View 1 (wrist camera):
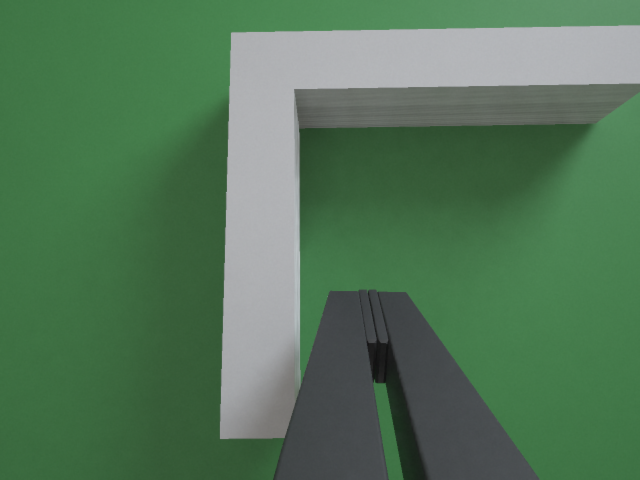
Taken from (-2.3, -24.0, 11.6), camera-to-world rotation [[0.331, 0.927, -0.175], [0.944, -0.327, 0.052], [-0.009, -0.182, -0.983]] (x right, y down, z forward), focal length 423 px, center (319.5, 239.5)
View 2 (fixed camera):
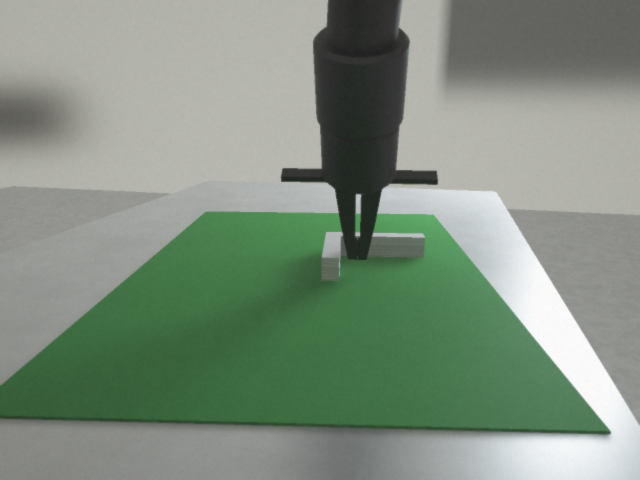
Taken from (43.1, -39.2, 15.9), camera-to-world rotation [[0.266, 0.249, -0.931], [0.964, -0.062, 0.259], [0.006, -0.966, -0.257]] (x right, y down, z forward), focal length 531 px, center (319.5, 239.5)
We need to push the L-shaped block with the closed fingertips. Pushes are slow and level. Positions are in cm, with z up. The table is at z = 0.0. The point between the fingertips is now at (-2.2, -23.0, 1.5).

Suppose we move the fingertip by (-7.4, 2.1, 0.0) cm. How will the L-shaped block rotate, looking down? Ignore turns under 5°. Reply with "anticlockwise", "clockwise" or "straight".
straight

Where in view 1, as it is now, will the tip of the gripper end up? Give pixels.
(344, 16)

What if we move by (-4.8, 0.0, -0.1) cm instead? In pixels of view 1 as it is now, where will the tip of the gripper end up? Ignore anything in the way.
(300, 127)

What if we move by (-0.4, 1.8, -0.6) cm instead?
(424, 268)
